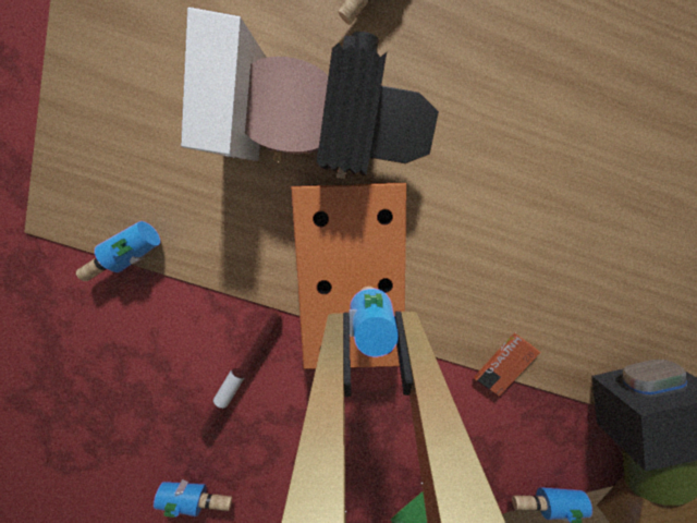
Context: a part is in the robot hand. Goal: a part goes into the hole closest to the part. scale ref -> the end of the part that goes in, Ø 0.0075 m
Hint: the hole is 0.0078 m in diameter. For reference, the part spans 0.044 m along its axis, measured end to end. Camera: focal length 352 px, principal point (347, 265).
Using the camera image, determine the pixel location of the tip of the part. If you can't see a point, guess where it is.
(368, 294)
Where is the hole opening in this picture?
(385, 285)
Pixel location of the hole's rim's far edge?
(387, 292)
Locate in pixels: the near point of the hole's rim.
(383, 278)
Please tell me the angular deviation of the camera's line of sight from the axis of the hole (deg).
18
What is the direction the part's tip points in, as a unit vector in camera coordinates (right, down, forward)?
[0.00, -0.24, 0.97]
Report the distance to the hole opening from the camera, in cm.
17.4 cm
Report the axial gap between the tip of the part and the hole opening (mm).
15.9
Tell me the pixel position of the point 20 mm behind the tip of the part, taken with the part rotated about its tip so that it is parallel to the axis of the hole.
(371, 310)
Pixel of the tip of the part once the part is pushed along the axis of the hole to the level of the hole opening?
(366, 283)
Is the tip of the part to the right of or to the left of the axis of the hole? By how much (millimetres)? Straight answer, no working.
8.8 mm left
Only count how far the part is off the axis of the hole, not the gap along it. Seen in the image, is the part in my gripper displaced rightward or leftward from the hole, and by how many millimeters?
Leftward, 8.8 mm
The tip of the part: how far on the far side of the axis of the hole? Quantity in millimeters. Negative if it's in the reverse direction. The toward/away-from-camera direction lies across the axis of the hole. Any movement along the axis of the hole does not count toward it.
-3.4
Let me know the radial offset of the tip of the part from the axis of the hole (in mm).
9.4
